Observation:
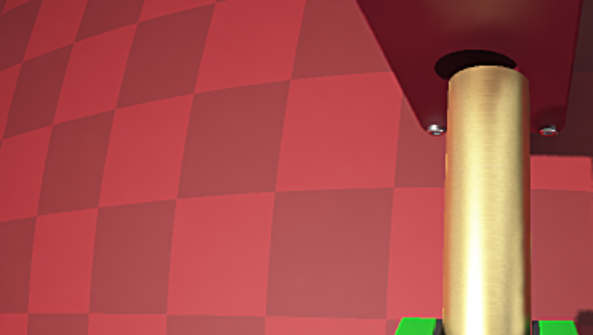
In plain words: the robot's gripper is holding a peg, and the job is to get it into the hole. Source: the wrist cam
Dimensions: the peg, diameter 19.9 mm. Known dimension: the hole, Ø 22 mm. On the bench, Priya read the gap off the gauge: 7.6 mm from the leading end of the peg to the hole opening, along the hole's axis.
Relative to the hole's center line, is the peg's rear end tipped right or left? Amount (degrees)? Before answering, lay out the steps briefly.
Leading end at [488, 85]
50 mm back along its center line: [487, 282]
If it were straight, that would be at [482, 283]
The difference has a component of 4.8 px right
At about 4.38 px/mm, that's 4.8 / 4.38 = 1.1 mm
Its rear end leans asin(1.1 / 50) = 1° that way, so its leading end points left
Final answer: 1° right
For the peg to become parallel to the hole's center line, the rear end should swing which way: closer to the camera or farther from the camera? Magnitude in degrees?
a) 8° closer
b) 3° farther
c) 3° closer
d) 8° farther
b
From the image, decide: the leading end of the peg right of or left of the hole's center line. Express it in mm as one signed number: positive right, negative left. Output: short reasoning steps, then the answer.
Leading end at [488, 85], hole at [476, 69]
Gap along the axis ≈ 7.6 mm
Pushed straight in, it lands at [489, 59]
Its miss has a component of 13.0 px right
Scale that way ≈ 3.9 px/mm
Offset = 13.0 / 3.9 = 3.3 mm
Final answer: 3.3
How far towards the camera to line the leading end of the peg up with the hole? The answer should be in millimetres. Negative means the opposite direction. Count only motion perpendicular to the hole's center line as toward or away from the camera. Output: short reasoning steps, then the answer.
Leading end at [488, 85], hole at [476, 69]
Gap along the axis ≈ 7.6 mm
Pushed straight in, it lands at [489, 59]
Its miss has a component of 10.3 px closer to the camera
Scale that way ≈ 1.78 px/mm
Offset = 10.3 / 1.78 = 5.8 mm
Final answer: -5.8
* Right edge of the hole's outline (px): [518, 71]
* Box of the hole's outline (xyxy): [434, 49, 518, 87]
